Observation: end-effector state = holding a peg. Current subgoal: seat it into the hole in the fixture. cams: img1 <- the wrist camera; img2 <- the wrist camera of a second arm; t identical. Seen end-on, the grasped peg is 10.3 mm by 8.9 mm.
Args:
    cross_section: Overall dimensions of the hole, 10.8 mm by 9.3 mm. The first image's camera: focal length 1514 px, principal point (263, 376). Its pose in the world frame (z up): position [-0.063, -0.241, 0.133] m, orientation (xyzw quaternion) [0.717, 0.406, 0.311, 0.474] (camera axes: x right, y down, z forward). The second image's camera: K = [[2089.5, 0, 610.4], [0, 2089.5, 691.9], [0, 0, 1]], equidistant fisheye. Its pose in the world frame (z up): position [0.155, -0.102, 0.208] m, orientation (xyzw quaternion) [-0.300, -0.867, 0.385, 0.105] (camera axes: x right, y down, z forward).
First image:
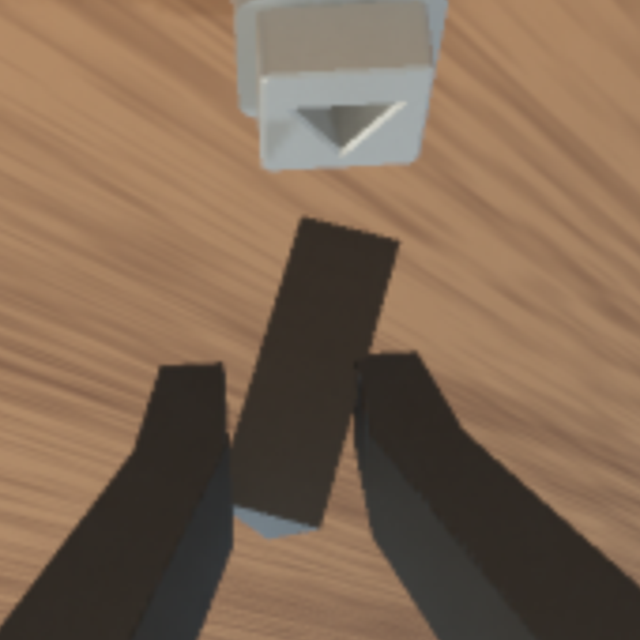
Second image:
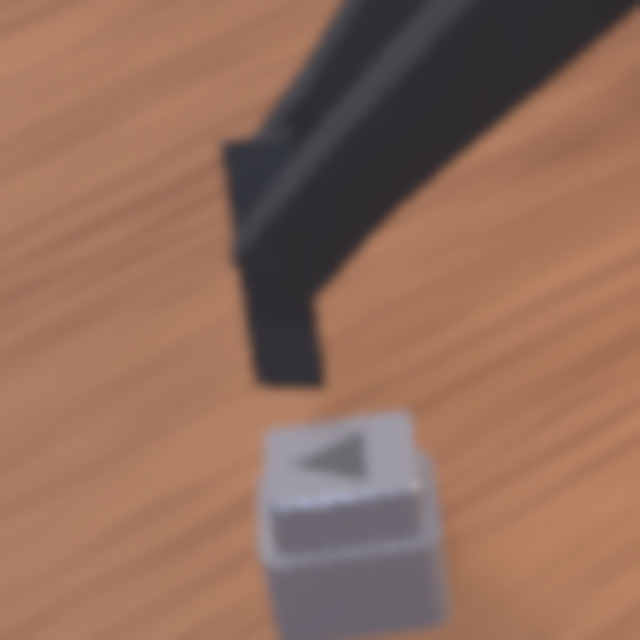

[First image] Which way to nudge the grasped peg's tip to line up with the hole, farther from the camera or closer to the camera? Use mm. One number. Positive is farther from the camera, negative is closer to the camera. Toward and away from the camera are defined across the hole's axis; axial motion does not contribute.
-3.0
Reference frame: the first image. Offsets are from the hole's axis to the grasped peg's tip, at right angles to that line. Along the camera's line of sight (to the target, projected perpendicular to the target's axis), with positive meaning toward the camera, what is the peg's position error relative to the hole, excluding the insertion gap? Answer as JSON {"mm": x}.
{"mm": -3.0}
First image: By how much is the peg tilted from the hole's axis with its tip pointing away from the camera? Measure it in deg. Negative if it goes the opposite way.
2
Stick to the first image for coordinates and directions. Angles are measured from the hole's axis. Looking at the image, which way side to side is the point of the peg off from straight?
Right
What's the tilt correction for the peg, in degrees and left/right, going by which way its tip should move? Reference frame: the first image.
19° left
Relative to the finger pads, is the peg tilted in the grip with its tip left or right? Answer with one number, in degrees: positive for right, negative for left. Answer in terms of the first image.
19
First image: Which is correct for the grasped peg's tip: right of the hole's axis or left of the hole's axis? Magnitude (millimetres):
0.5 mm left
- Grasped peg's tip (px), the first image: (349, 241)
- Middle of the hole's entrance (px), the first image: (344, 123)
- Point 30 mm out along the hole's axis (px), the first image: (369, 398)
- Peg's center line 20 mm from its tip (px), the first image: (297, 420)
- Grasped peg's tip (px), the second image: (302, 381)
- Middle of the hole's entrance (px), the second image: (339, 456)
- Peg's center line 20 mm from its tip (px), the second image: (280, 222)
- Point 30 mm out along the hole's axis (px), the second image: (307, 252)
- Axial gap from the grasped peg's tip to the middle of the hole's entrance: 11.9 mm
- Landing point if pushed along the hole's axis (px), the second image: (315, 459)
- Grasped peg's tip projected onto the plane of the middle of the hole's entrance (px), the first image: (340, 138)
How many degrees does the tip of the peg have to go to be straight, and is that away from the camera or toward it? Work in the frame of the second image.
19°, away from the camera
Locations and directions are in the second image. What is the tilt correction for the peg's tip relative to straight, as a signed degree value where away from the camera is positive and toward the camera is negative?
+19°
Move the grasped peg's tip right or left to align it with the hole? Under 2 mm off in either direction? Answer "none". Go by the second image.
Right
